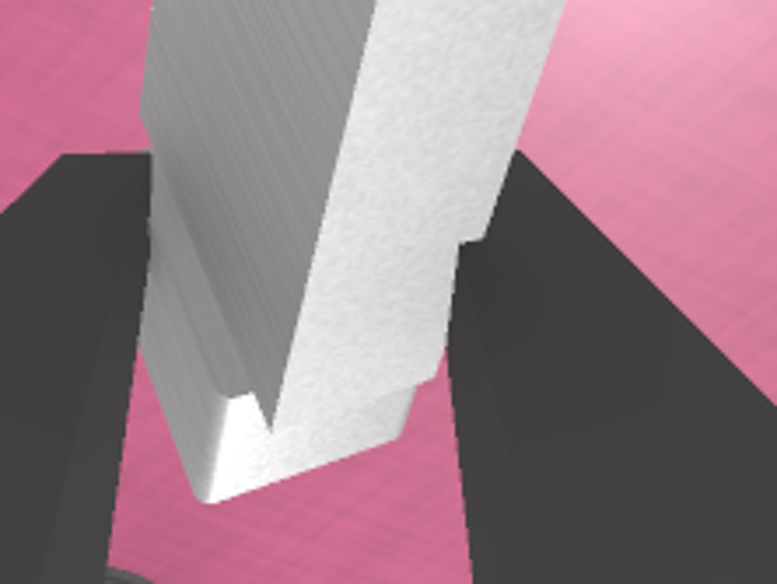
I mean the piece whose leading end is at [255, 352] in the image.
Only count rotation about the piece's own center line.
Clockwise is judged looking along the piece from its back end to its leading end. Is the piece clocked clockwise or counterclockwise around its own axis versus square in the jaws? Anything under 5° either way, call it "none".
Counterclockwise
